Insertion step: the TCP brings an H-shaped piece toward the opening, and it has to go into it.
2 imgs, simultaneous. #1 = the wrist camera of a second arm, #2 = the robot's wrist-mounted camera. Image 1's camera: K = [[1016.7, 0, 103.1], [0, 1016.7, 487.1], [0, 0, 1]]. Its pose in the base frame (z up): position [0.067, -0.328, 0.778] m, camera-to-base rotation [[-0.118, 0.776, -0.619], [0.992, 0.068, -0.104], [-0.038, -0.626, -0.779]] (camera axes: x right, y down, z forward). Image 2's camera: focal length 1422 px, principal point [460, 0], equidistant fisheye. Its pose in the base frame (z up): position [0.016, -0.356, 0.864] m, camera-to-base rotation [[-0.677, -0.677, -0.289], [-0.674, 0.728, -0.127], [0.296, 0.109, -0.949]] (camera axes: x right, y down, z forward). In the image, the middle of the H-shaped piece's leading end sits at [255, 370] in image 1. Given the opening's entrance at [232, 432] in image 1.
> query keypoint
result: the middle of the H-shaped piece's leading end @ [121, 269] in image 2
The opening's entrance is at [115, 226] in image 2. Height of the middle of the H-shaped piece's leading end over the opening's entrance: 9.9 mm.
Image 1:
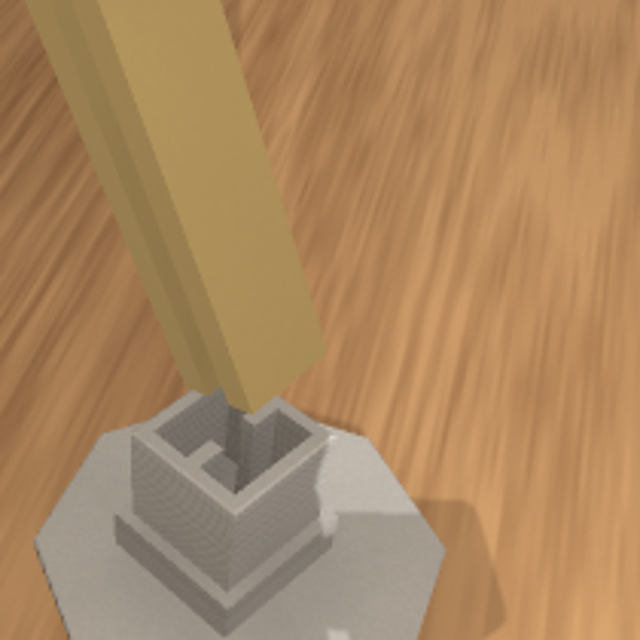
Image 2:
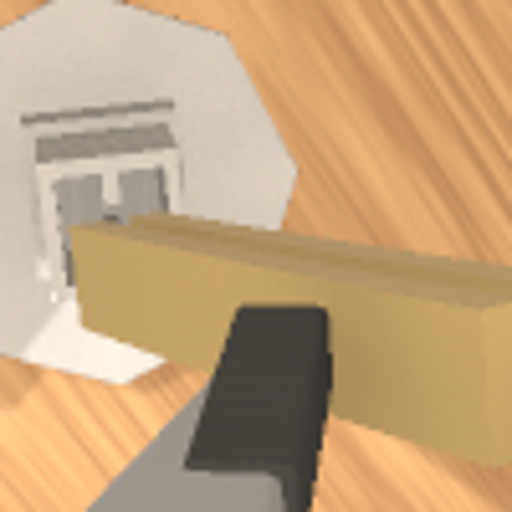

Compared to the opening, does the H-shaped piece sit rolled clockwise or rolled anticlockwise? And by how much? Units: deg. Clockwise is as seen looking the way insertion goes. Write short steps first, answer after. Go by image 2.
Across its leading end, its midline runs from [116, 218] to [127, 319]
Matched to the opening, that would run from [114, 218] to [129, 318]
So it's rolled about 3° clockwise
So: 3° clockwise

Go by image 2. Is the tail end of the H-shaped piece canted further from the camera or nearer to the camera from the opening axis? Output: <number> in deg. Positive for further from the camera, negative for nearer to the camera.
-5

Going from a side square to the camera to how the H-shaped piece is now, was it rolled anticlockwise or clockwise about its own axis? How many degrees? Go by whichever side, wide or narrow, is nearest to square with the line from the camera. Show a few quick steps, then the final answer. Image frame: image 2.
Across its leading end, its midline runs from [116, 218] to [127, 319]
Square to the camera, that would run from [133, 219] to [109, 318]
So it's rolled about 22° anticlockwise
So: 22° anticlockwise

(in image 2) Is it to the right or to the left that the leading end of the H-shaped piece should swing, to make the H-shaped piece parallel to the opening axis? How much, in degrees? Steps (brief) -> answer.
Leading end at [121, 269]
50 mm back along its center line: [331, 322]
If it were straight, that would be at [157, 415]
The difference has a component of 193.6 px to the right
At about 9.94 px/mm, that's 193.6 / 9.94 = 19.5 mm
Its tail end leans asin(19.5 / 50) = 23° that way, so its leading end points to the left
So: 23° right

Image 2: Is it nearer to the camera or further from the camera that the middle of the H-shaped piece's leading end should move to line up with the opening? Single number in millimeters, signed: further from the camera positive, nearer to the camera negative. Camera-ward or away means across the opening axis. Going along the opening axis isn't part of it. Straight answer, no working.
-3.1

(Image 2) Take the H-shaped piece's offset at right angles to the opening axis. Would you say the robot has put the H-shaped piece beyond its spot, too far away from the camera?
Yes
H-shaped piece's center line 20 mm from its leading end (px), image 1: [206, 236]
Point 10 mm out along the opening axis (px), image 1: [237, 380]
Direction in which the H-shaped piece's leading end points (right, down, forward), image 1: [0.37, 0.73, 0.58]
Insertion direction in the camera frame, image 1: [0.04, 0.63, 0.78]
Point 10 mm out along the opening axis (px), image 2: [120, 246]
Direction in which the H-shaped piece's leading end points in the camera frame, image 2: [-0.63, 0.05, 0.78]
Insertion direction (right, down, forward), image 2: [-0.30, -0.11, 0.95]
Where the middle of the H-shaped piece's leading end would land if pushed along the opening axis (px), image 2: [116, 248]
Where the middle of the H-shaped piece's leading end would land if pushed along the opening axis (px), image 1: [249, 421]

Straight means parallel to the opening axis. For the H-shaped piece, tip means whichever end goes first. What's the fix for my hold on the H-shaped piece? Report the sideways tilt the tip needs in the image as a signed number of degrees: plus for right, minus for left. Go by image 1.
-21°
